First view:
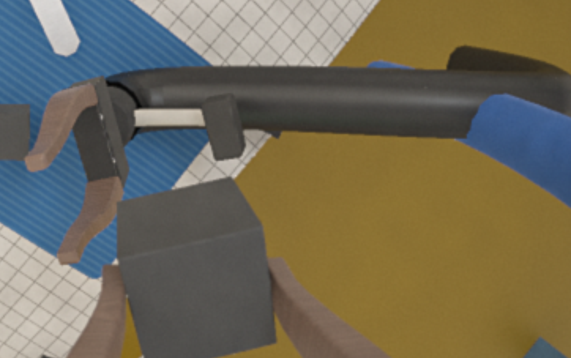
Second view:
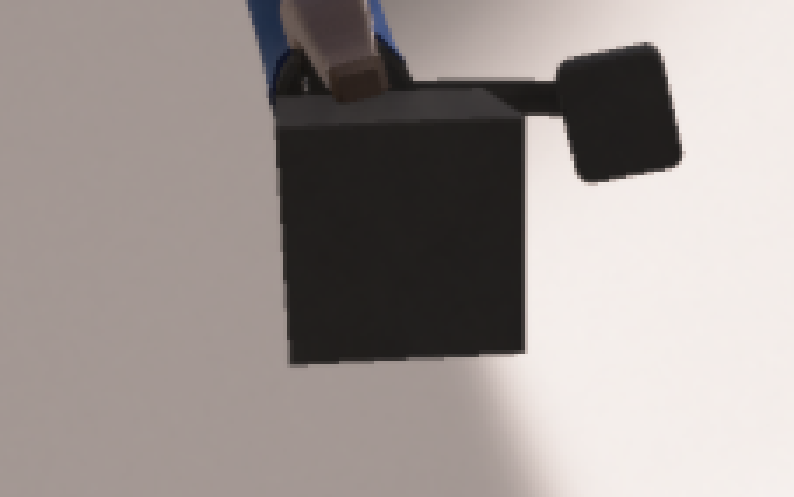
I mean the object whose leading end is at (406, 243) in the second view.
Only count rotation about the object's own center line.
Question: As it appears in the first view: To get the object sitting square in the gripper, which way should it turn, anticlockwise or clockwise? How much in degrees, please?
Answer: 12° clockwise

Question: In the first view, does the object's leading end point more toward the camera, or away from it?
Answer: Away

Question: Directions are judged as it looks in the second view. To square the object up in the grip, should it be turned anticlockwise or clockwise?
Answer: Anticlockwise
